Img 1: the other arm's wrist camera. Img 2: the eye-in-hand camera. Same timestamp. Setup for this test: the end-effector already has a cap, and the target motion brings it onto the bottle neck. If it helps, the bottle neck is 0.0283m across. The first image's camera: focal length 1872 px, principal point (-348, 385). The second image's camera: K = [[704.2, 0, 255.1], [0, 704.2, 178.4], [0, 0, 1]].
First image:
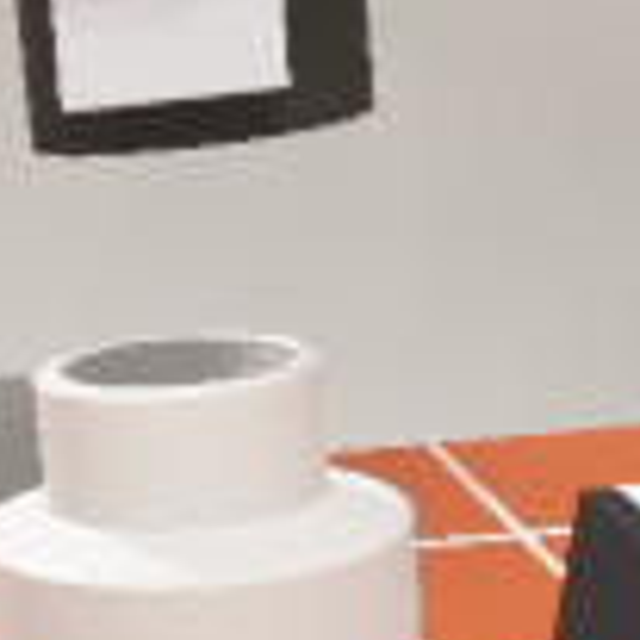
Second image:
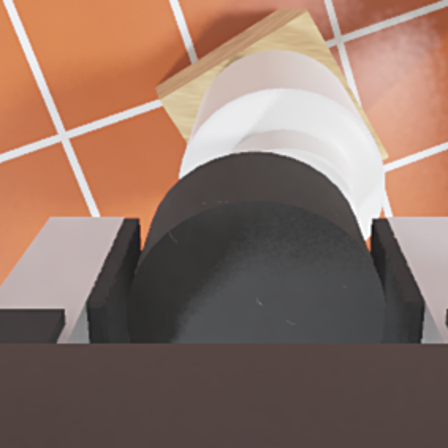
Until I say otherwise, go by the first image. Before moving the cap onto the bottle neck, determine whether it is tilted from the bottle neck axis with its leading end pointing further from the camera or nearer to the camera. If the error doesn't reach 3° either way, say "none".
none
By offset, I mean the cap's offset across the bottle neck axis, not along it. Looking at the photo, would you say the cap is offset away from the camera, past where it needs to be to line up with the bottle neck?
Yes
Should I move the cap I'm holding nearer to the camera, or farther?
I should move it nearer.
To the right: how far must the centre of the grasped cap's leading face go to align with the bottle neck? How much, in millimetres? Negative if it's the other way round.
-4.4
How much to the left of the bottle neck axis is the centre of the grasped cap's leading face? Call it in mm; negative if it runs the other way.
-4.4
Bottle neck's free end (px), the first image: (173, 361)
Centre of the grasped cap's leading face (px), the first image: (198, 128)
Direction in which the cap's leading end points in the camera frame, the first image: [0.15, 0.97, 0.20]
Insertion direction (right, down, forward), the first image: [0.14, 0.97, 0.19]
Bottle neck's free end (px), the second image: (285, 220)
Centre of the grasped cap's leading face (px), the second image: (254, 252)
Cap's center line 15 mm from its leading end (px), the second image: (255, 300)
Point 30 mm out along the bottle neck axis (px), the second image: (293, 298)
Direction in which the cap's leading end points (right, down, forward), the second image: [-0.01, -0.34, 0.94]
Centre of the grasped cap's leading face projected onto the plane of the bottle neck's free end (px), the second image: (254, 200)
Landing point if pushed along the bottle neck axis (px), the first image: (216, 347)
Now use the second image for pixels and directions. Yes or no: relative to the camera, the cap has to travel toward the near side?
No
